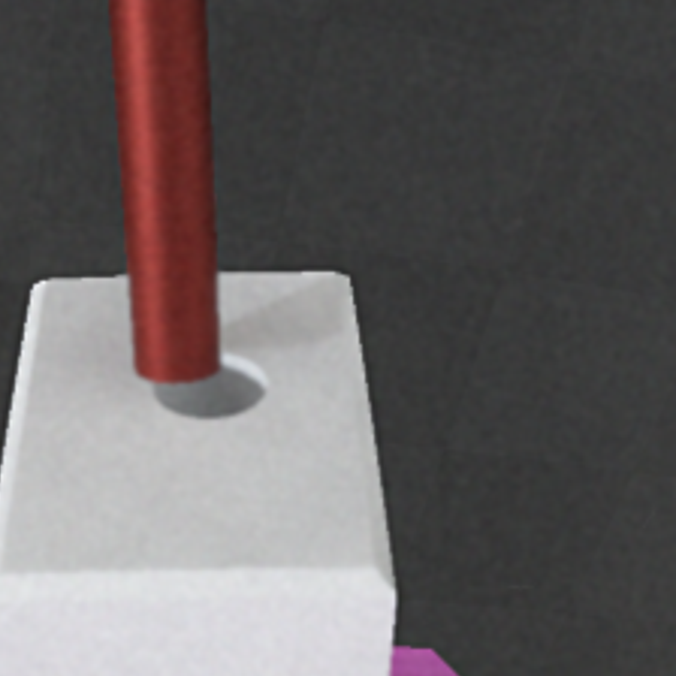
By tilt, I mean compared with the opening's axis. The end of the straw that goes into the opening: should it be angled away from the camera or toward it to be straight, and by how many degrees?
Away from the camera, 13°

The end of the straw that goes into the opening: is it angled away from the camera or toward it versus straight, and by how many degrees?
Toward the camera, 13°

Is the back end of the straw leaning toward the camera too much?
No

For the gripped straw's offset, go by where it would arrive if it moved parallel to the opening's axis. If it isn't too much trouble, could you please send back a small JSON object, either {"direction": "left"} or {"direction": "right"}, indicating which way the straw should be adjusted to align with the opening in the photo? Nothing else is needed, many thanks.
{"direction": "right"}

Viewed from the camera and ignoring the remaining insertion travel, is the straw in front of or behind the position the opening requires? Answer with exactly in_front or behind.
behind

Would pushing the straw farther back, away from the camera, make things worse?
Yes
